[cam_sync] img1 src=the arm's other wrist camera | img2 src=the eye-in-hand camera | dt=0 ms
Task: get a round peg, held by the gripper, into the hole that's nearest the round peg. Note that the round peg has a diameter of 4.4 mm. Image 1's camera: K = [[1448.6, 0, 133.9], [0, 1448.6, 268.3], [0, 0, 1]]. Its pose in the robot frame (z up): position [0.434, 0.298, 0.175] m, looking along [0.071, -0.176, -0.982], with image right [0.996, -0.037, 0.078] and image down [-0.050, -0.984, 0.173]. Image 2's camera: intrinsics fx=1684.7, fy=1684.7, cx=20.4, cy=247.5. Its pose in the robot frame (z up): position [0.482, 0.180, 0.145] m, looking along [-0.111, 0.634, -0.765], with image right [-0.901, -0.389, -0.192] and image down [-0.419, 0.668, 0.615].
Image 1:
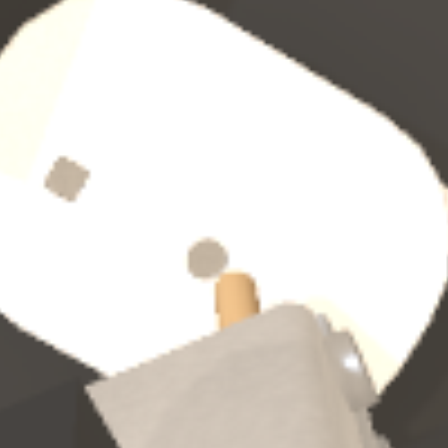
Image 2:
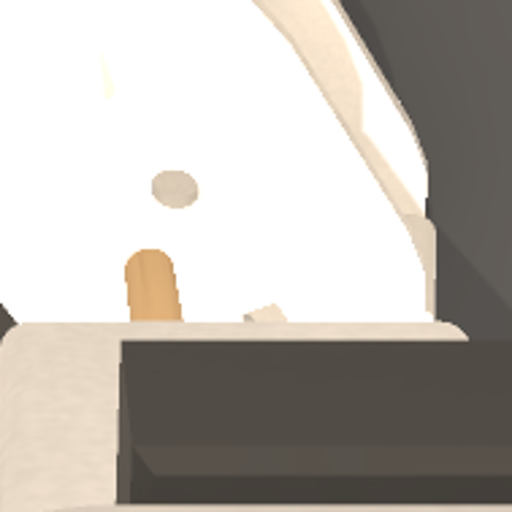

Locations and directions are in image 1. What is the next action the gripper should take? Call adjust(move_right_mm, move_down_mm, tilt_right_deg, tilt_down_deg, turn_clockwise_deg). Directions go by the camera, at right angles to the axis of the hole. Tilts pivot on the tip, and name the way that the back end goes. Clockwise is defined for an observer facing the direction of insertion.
adjust(-1.0, -0.8, 4, -16, 0)

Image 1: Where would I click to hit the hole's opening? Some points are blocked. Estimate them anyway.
(208, 260)

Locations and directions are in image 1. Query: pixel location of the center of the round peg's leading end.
(235, 289)

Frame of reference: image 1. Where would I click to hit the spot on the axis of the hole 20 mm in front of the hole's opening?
(234, 294)

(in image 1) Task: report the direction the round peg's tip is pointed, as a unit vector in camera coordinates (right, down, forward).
[0.00, -0.44, 0.90]

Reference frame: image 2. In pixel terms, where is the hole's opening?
(174, 190)

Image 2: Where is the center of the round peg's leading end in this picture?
(149, 270)

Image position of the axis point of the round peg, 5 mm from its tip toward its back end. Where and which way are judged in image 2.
(153, 297)

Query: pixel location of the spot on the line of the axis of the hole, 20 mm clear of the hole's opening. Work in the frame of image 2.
(145, 330)

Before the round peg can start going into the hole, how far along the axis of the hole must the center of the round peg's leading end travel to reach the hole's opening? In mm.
13.5 mm

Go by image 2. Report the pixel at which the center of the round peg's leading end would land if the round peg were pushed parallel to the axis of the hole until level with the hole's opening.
(168, 179)

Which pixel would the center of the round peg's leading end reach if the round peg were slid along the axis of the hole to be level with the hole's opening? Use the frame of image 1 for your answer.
(217, 266)

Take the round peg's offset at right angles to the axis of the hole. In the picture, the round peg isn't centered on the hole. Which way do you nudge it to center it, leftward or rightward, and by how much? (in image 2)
Rightward, 0.7 mm

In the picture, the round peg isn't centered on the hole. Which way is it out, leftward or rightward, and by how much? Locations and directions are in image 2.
Leftward, 0.7 mm
